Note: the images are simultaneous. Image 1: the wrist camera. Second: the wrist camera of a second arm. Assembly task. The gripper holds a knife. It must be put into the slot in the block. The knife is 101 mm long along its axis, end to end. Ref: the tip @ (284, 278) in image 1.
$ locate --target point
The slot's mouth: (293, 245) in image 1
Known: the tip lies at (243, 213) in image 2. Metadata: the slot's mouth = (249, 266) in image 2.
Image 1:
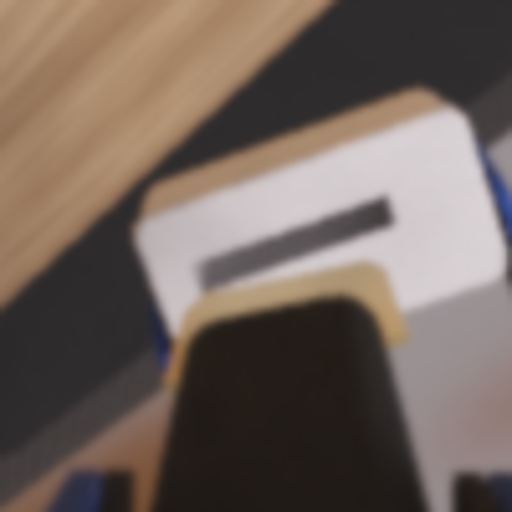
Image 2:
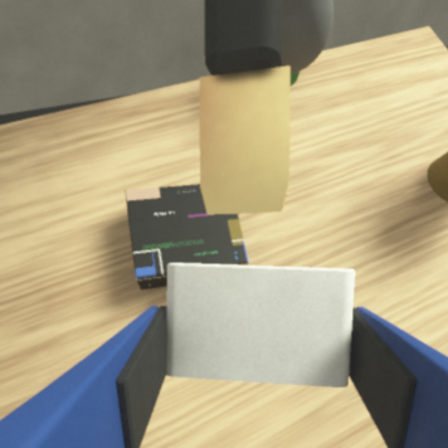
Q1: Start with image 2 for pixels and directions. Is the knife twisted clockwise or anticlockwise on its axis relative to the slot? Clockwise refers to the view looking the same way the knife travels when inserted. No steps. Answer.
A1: clockwise
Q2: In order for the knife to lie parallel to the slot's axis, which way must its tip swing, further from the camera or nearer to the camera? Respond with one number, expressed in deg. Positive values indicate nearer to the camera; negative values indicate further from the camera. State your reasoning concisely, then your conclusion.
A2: Tip at (243, 213)
50 mm back along its center line: (243, 25)
If it were straight, that would be at (250, 25)
The difference has a component of 0.6 px further from the camera
At about 2.65 px/mm, that's 0.6 / 2.65 = 0.2 mm
Its tail end leans asin(0.2 / 50) = 0° that way
Answer: 0
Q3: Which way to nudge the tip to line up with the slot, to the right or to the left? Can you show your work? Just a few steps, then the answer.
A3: Tip at (243, 213), slot at (249, 266)
Gap along the axis ≈ 14.8 mm
Pushed straight in, it lands at (241, 266)
Its miss has a component of 7.6 px to the left
Scale that way ≈ 3.54 px/mm
Offset = 7.6 / 3.54 = 2.1 mm
Answer: right
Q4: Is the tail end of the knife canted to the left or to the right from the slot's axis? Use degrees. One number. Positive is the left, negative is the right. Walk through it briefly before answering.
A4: Tip at (243, 213)
50 mm back along its center line: (243, 25)
If it were straight, that would be at (250, 25)
The difference has a component of 7.0 px to the left
At about 3.71 px/mm, that's 7.0 / 3.71 = 1.9 mm
Its tail end leans asin(1.9 / 50) = 2° that way, so its tip points to the right
Answer: 2
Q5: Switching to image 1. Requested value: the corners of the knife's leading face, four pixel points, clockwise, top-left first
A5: (205, 293), (364, 259), (365, 263), (206, 298)
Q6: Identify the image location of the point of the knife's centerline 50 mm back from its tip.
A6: (287, 401)
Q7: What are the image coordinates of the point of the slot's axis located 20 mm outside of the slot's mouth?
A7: (300, 276)
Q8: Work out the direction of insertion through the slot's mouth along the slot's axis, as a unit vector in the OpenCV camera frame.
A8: [0.02, -0.33, 0.94]
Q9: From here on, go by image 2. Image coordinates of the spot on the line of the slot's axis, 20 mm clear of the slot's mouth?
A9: (252, 195)
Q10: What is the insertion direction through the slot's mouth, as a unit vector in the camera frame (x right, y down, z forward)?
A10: [-0.04, 1.00, 0.07]
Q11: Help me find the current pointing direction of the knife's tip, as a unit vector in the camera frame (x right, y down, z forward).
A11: [0.00, 1.00, 0.06]
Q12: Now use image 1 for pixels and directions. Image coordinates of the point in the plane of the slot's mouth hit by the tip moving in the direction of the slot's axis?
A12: (280, 255)
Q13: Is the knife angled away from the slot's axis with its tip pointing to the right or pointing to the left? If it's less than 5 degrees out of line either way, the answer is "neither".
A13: neither
